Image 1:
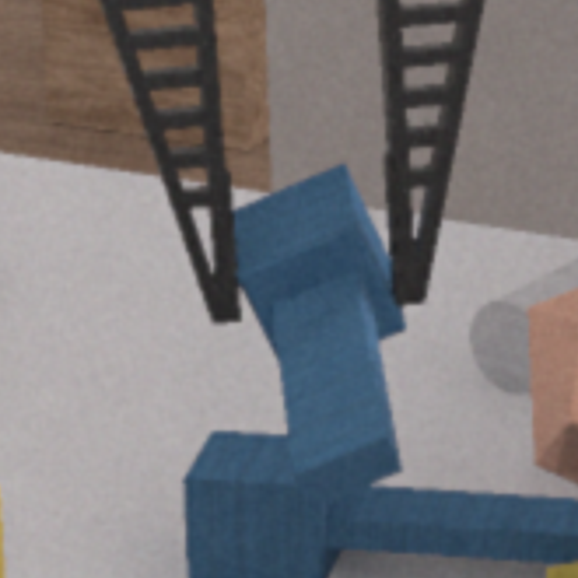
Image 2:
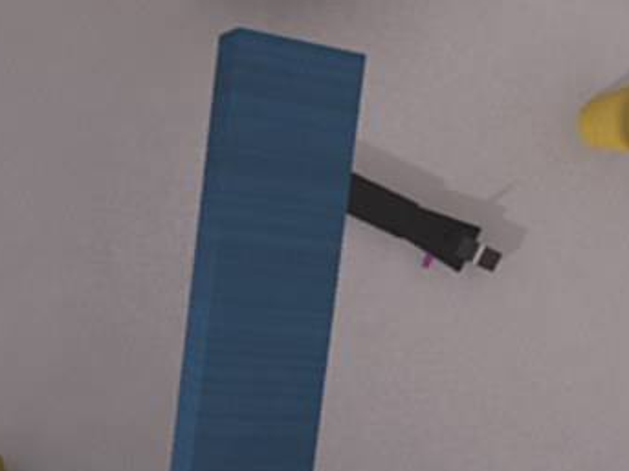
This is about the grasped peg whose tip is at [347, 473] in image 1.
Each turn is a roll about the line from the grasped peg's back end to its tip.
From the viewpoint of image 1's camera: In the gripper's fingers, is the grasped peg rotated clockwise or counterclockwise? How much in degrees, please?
counterclockwise, 22 degrees
